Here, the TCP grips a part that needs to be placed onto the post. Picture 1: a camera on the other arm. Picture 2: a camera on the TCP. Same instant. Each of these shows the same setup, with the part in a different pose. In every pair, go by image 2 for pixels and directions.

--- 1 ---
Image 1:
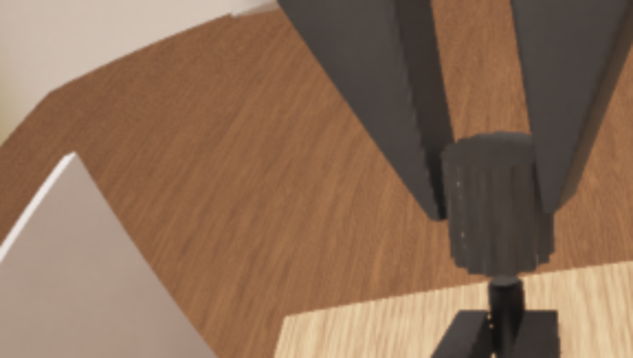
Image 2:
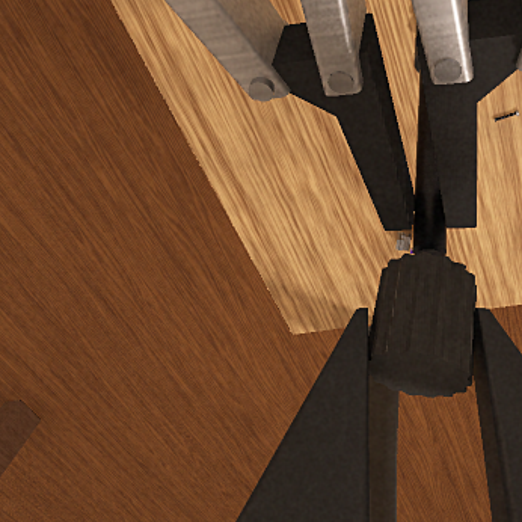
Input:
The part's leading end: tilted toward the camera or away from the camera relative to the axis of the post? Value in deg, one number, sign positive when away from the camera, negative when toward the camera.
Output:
9
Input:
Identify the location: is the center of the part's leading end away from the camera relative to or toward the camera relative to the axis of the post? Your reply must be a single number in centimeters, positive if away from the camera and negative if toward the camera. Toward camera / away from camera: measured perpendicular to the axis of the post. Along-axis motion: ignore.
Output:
0.0
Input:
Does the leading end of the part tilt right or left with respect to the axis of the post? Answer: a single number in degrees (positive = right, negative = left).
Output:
5
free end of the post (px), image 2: [429, 255]
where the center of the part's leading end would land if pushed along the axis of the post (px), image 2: [428, 255]
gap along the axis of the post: 0.7 cm

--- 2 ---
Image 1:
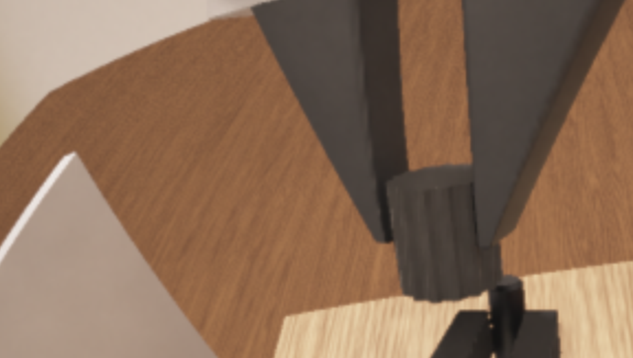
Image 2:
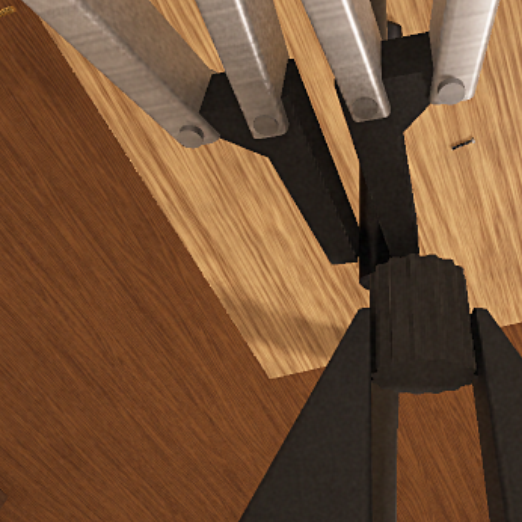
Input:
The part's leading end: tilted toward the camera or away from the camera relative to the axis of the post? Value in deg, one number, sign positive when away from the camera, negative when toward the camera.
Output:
1
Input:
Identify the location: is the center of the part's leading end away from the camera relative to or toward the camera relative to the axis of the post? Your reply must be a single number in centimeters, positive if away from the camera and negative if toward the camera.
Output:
-0.6
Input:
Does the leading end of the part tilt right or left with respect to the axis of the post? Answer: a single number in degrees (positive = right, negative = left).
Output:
0
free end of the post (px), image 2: [375, 285]
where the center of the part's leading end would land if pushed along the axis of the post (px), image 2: [416, 273]
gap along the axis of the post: 0.1 cm

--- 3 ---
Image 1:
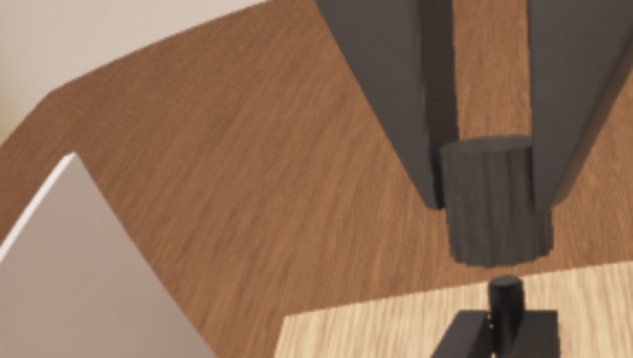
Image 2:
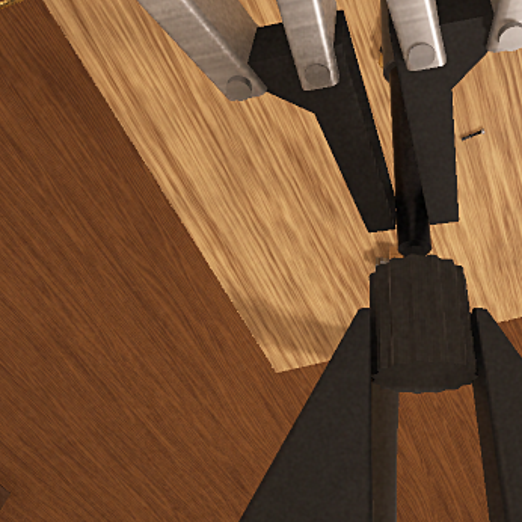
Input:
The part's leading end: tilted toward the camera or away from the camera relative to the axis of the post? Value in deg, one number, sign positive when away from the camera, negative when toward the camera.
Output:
0
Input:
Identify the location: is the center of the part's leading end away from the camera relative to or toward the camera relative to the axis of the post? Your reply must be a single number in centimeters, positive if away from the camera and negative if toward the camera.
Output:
0.0
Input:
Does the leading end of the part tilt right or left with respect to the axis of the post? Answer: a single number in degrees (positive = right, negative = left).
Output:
0
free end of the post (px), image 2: [415, 252]
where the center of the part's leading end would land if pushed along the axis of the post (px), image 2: [415, 252]
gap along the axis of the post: 0.7 cm

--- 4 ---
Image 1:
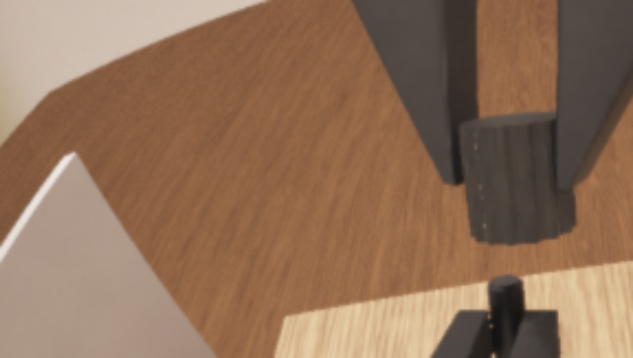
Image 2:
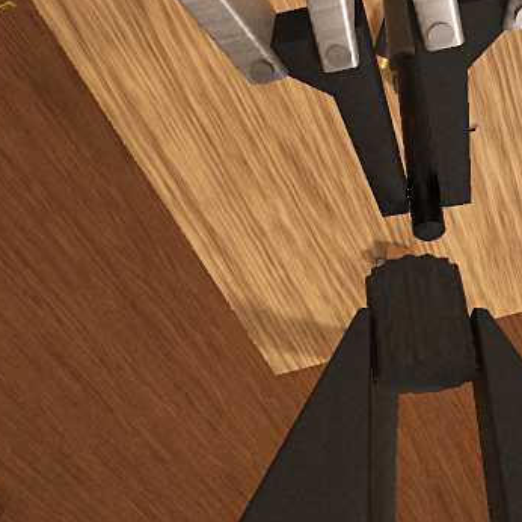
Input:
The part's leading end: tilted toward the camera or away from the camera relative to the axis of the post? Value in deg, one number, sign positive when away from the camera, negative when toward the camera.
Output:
0
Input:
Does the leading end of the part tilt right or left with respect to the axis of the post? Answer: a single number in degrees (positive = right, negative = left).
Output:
-2
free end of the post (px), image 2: [429, 234]
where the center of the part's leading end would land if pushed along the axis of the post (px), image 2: [408, 236]
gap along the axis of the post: 1.2 cm

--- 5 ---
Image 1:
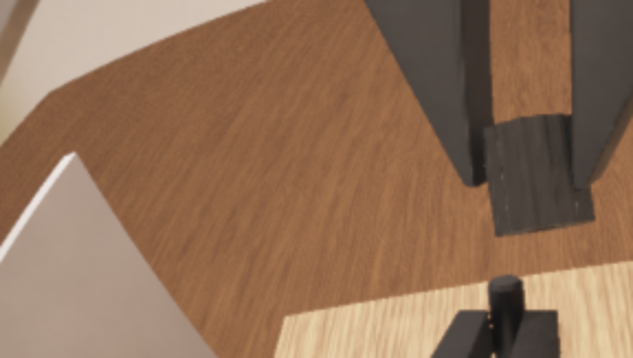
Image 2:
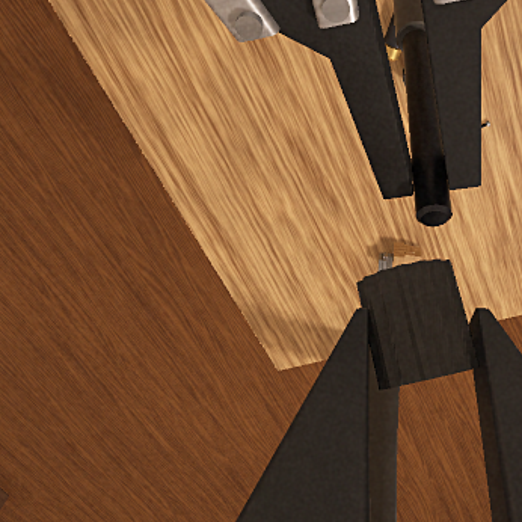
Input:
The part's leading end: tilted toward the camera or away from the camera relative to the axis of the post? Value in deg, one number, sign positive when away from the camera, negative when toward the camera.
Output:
-18
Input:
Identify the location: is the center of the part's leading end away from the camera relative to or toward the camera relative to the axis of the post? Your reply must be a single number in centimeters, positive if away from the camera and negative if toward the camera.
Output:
0.8
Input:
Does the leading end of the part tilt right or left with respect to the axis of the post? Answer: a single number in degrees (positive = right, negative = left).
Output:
-10
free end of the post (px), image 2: [434, 219]
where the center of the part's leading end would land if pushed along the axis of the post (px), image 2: [401, 239]
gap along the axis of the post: 1.0 cm

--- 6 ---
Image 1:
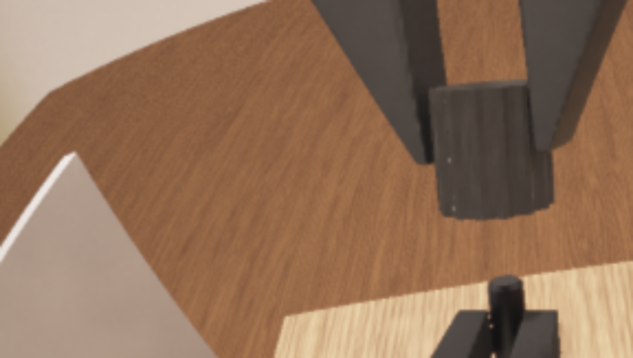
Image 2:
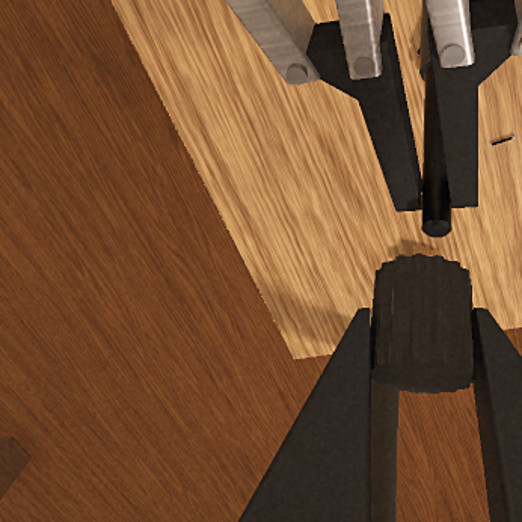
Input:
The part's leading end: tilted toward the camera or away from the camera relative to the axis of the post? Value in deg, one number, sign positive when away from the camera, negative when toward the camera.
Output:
0
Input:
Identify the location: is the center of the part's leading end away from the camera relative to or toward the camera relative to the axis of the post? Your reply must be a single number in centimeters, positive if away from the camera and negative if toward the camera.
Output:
-1.0
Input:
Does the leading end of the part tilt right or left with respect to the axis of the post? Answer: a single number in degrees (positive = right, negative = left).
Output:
0
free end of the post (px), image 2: [436, 231]
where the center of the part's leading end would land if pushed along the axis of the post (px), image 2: [424, 209]
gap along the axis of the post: 2.0 cm
